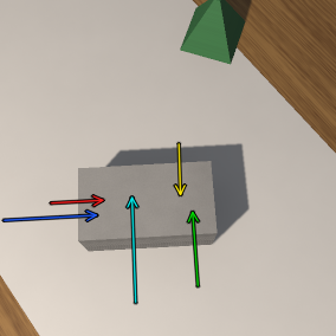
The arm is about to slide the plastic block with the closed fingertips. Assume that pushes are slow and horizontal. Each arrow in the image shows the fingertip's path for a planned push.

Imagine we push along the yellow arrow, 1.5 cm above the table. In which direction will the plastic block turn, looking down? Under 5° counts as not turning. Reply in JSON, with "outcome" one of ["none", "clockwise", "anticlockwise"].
{"outcome": "clockwise"}
